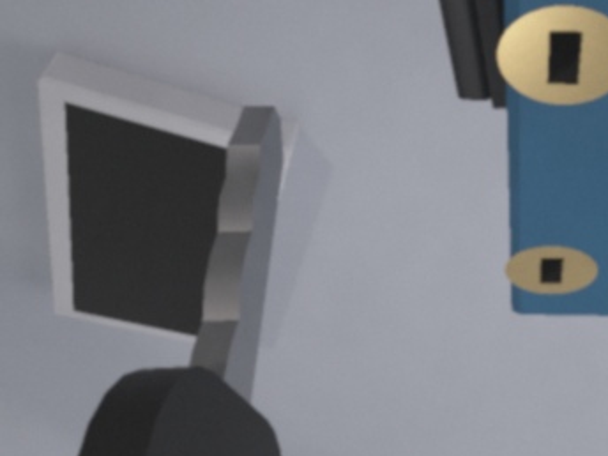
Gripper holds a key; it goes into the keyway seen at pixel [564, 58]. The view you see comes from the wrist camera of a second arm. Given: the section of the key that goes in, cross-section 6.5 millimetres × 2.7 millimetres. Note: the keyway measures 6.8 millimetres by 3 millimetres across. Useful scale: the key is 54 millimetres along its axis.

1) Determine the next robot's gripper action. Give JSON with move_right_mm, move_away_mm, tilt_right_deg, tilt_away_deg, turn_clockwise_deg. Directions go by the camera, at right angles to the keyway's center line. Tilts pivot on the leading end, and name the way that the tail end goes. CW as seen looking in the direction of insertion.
{"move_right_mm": 26.2, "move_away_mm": -8.1, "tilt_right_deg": -4, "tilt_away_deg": -4, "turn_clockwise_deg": 1}
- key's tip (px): (262, 112)
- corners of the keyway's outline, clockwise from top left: (549, 30), (582, 31), (578, 84), (547, 83)
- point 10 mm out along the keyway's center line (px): (564, 140)
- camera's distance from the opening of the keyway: 7.5 cm
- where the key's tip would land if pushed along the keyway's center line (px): (274, 69)
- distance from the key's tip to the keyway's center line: 27 mm
